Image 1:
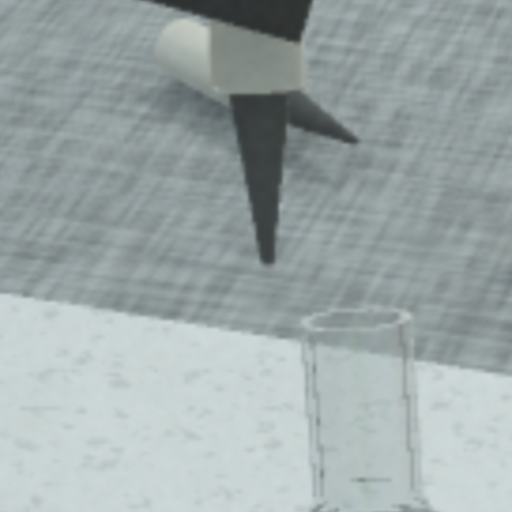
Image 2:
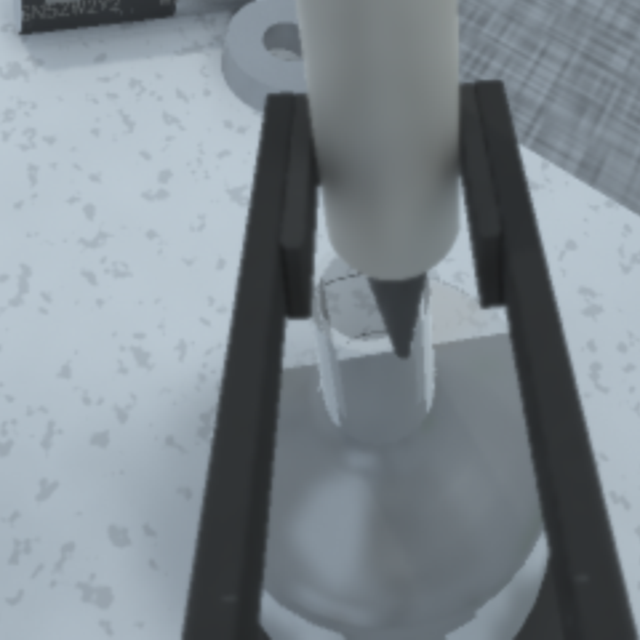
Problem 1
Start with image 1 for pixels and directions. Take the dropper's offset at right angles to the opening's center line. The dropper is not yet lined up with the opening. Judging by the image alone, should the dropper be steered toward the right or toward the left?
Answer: Toward the right
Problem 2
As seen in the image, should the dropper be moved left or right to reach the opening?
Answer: Right
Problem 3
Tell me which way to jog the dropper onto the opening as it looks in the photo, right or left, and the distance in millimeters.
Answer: Right, 14.5 millimeters
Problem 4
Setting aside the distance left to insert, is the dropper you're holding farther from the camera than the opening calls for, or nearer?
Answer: Nearer
